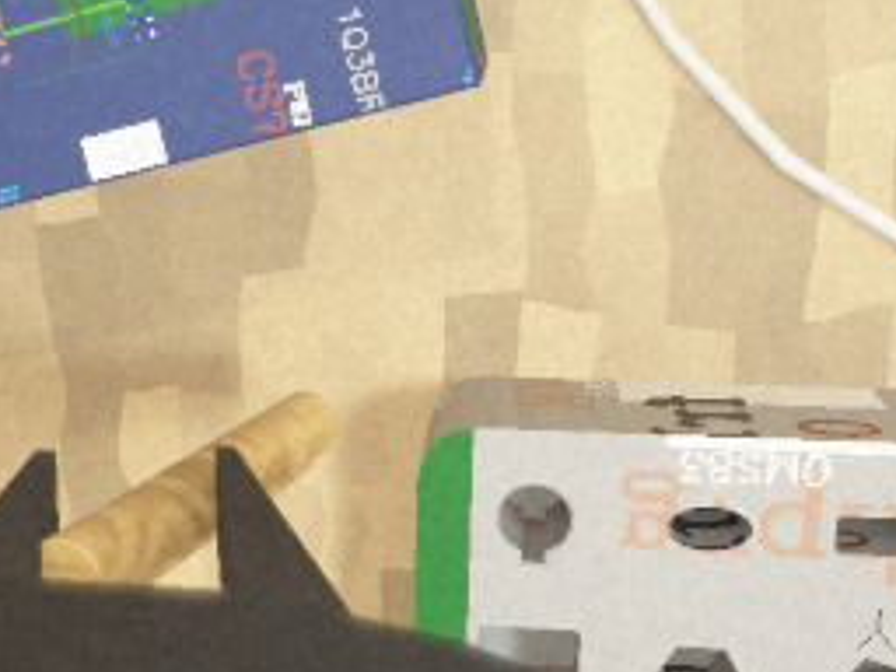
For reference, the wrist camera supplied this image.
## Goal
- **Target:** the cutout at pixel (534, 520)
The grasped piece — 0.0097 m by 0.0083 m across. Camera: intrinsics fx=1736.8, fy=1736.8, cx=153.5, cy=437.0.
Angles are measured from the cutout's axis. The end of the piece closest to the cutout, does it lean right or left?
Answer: It leans right.
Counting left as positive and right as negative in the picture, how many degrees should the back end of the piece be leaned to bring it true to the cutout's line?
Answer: -14°
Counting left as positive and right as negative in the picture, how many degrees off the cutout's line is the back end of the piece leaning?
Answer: 14°
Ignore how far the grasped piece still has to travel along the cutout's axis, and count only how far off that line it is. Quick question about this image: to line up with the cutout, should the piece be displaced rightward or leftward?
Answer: It should be displaced rightward.
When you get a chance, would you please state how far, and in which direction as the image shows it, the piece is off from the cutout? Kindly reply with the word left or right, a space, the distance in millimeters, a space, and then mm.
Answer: left 30.0 mm
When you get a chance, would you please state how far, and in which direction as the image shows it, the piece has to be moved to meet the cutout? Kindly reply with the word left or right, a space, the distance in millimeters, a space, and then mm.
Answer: right 30.0 mm
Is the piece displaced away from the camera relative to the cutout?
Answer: No
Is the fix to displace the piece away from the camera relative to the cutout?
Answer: Yes
